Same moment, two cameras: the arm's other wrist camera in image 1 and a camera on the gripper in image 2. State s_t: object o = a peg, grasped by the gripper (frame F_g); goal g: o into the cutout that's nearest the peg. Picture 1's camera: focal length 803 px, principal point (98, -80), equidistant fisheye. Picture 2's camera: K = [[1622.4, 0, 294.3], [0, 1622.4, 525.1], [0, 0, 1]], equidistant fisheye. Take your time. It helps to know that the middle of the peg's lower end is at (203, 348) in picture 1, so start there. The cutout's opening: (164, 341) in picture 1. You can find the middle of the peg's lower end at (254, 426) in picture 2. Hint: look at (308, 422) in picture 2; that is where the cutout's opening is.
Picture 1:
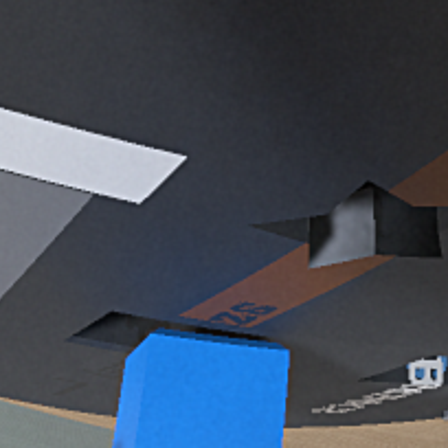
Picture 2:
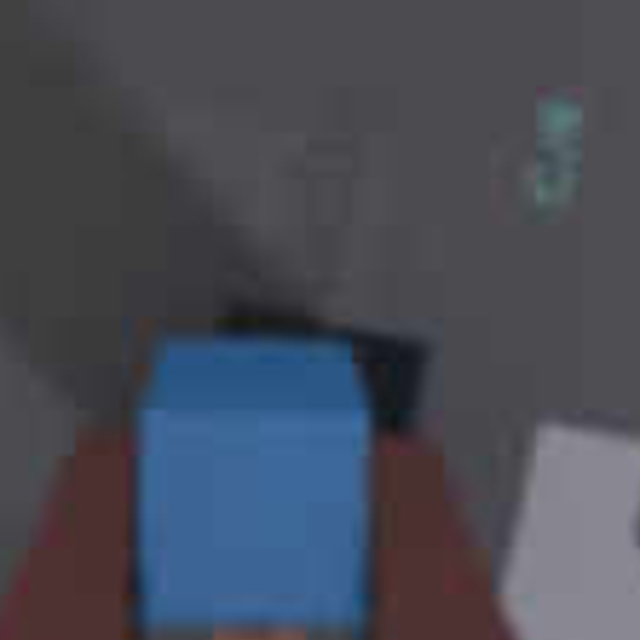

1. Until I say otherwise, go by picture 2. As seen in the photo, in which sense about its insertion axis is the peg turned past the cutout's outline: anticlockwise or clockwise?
anticlockwise
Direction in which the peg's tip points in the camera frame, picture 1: [0.15, -0.72, 0.67]
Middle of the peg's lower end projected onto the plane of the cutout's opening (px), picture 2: (254, 425)

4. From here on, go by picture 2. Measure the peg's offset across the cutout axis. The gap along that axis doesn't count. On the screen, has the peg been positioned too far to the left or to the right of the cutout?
It has been positioned too far to the left.

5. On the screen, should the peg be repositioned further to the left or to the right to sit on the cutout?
It should be repositioned further to the right.
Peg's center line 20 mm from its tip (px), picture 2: (254, 481)
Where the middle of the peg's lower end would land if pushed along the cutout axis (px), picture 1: (204, 346)
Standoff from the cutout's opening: 0.3 mm
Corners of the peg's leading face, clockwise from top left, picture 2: (178, 350), (332, 351), (329, 501), (178, 499)
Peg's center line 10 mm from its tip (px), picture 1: (194, 429)
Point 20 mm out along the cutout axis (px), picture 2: (310, 476)

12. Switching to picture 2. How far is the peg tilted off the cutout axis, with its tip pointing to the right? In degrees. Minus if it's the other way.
-1
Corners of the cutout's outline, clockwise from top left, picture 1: (70, 341), (116, 313), (267, 338), (202, 364)

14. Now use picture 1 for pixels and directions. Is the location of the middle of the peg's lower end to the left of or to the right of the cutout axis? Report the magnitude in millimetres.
4.7 mm right

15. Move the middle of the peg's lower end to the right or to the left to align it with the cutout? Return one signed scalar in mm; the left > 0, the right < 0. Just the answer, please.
4.7

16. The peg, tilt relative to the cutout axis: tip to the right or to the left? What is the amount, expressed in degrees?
1 degree right
